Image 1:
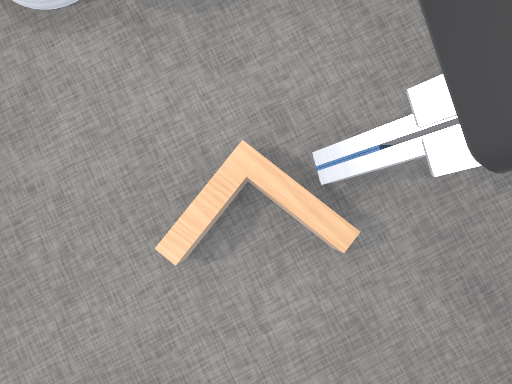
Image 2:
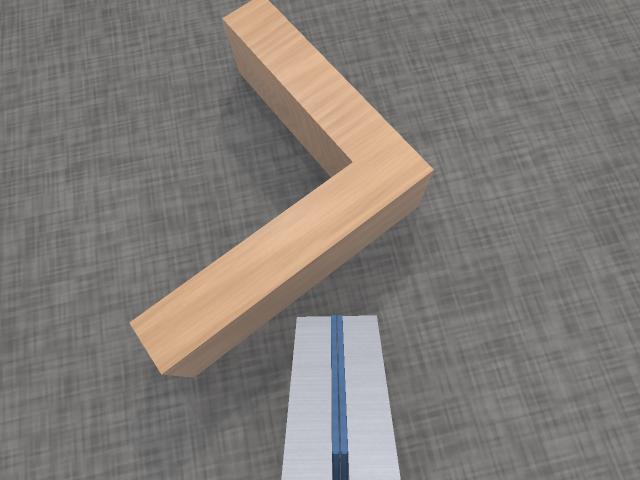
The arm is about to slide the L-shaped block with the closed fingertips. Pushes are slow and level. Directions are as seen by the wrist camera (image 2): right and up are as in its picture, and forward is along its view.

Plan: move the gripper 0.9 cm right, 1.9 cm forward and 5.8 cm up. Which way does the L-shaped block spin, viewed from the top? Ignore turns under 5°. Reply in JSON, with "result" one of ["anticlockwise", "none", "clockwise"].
{"result": "anticlockwise"}

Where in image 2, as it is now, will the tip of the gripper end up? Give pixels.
(364, 137)

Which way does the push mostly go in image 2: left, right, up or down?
up

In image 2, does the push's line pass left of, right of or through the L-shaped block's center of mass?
Right of it
